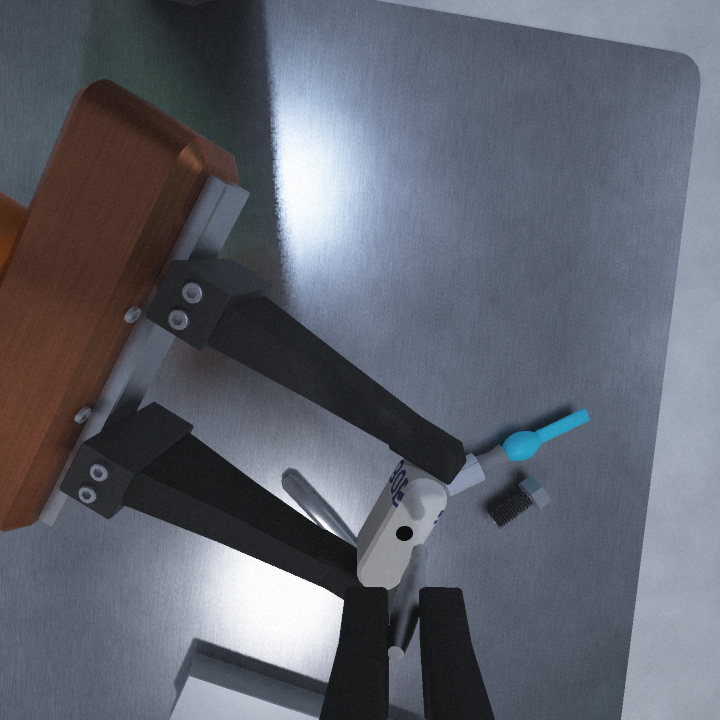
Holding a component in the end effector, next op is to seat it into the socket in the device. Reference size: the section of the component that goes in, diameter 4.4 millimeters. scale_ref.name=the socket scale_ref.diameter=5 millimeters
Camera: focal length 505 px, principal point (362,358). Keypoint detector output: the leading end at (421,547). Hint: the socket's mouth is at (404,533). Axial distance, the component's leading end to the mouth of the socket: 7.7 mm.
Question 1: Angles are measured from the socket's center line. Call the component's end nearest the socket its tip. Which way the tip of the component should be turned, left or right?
It should be turned to the left.

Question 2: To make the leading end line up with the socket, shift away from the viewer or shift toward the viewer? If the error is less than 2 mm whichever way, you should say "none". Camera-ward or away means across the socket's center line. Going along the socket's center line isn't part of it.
none

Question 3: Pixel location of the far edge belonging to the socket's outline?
(405,540)

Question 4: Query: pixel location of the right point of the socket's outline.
(413,532)

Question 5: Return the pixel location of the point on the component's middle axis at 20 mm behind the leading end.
(408,599)

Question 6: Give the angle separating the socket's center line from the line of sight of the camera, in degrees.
35

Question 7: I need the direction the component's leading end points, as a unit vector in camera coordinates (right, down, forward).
[0.26, -0.27, 0.93]

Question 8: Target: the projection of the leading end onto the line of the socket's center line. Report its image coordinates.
(407,550)

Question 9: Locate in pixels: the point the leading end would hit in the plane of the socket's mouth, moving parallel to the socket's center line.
(417,531)
